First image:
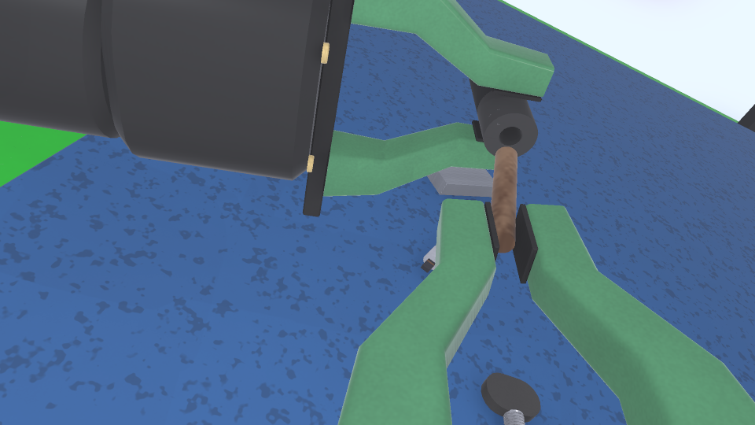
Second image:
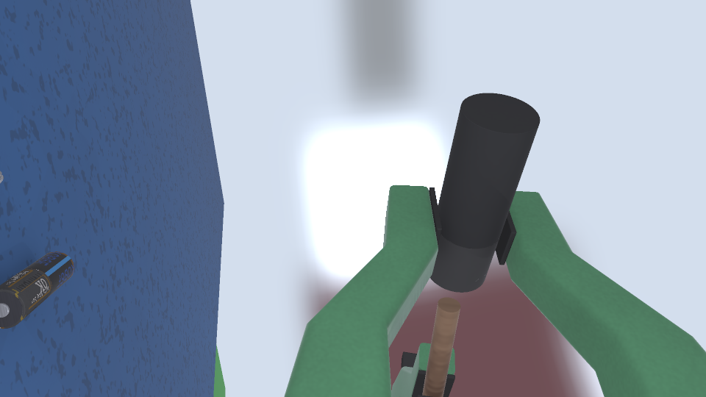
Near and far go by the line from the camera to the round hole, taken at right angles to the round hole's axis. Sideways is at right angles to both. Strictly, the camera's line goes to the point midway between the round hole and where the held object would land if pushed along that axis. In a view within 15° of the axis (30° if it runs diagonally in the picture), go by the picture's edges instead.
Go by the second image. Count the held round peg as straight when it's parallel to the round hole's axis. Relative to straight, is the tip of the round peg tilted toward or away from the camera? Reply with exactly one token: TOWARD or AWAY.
AWAY
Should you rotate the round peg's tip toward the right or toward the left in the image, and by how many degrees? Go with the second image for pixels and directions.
Toward the right, 5°
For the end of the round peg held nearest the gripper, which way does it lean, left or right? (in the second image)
right
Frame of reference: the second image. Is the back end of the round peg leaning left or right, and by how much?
Right, 5°
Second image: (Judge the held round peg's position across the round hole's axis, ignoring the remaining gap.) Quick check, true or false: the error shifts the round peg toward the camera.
True
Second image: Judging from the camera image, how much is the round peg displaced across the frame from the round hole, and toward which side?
1.1 mm toward the right
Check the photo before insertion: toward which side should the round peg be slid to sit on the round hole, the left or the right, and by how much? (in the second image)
The left, 1.1 mm
